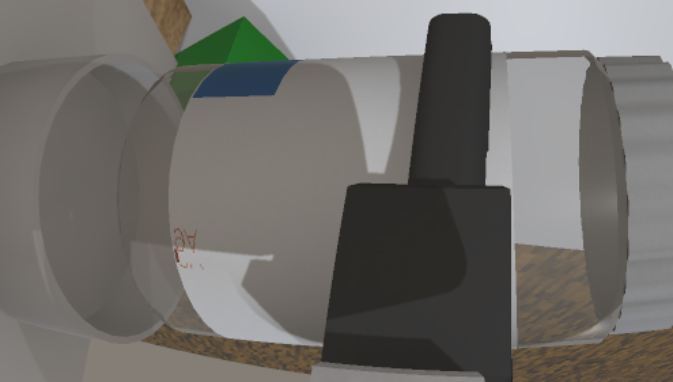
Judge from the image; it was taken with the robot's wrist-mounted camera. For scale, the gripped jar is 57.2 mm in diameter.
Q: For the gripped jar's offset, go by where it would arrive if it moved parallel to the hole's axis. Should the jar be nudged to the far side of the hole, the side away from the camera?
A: No

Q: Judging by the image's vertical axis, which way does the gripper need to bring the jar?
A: Down
